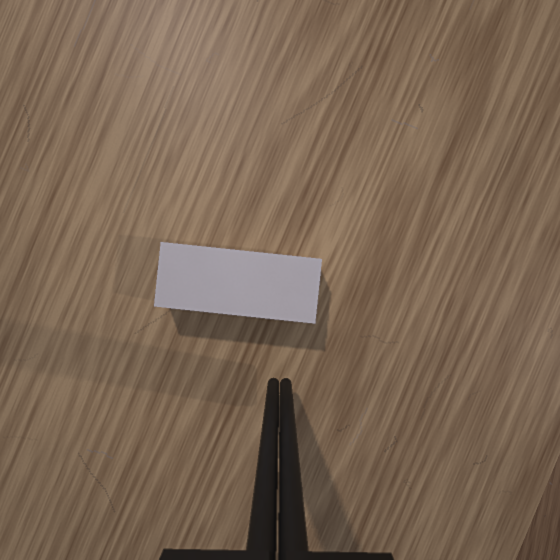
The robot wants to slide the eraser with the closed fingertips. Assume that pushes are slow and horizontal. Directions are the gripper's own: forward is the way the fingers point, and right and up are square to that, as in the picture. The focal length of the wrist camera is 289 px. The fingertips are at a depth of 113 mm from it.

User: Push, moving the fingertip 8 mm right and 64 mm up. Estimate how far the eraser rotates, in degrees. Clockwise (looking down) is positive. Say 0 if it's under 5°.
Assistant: -54

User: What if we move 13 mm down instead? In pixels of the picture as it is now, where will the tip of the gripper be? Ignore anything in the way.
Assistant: (278, 432)
